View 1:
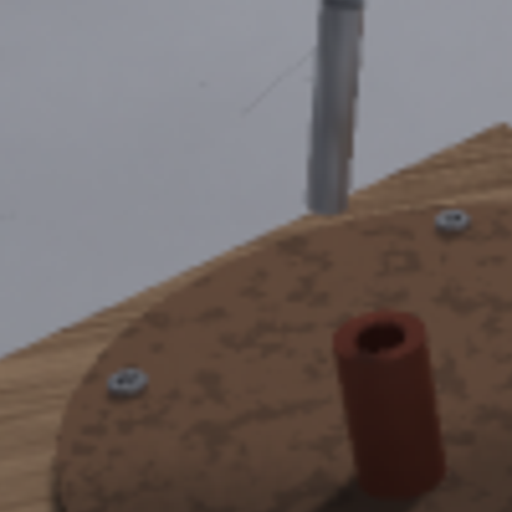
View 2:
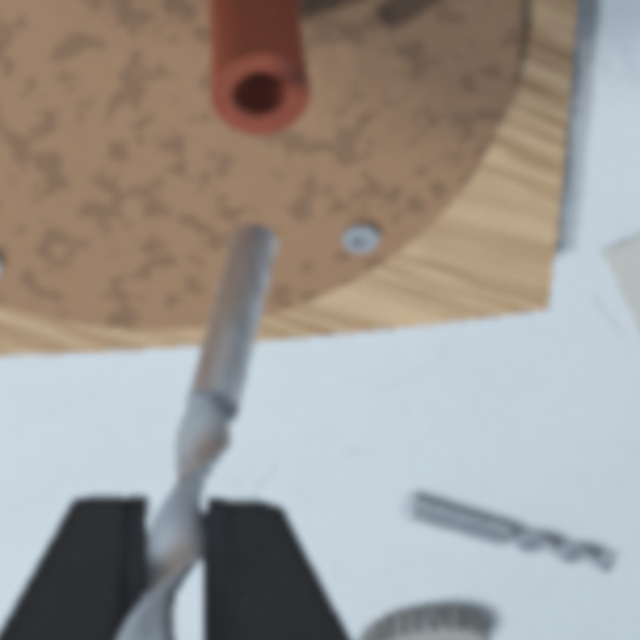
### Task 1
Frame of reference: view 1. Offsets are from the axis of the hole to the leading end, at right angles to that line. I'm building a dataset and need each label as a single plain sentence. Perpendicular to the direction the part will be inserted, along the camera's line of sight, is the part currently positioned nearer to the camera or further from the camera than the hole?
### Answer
It is positioned further from the camera.
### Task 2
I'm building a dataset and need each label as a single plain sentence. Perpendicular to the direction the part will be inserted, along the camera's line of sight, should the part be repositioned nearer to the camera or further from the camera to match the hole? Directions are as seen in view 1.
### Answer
It should be repositioned nearer to the camera.
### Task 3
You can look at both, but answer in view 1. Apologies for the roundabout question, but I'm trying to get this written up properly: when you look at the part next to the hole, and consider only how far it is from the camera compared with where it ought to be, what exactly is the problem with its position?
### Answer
It's too far from the camera
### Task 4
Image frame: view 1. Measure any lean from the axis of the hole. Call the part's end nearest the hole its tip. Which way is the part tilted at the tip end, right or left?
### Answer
Left
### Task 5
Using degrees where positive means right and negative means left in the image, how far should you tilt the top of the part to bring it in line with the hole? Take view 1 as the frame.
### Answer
-12°
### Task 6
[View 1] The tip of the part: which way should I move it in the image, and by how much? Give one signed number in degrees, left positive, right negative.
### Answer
-12°
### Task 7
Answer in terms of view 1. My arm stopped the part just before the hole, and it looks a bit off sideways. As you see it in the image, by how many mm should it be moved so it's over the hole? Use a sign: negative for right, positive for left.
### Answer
-3.7 mm
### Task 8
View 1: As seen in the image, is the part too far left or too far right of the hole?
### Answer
Too far left
